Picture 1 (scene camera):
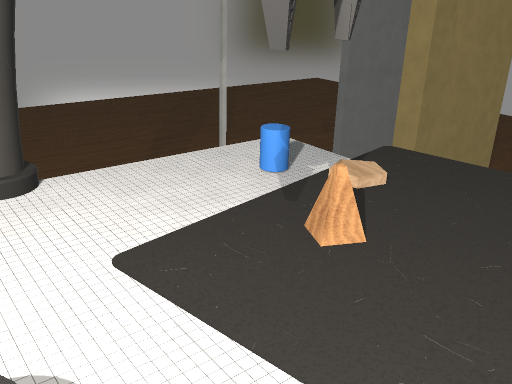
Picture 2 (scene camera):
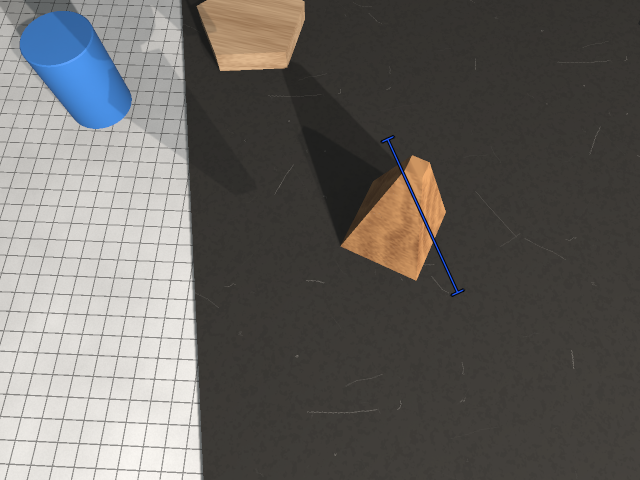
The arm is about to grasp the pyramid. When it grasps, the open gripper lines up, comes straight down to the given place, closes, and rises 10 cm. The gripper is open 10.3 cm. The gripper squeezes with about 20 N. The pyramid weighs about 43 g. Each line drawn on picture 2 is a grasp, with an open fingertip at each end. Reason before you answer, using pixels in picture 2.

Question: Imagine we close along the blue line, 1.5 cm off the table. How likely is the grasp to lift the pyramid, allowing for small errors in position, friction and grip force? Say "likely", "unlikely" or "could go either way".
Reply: Open fingertips: (387, 139) and (457, 292)
Way in: clear.
The fingers overlap it by 5.2 cm from their tips.
They meet a corner or a slope.
That's too steep for friction to hold.
Answer: unlikely
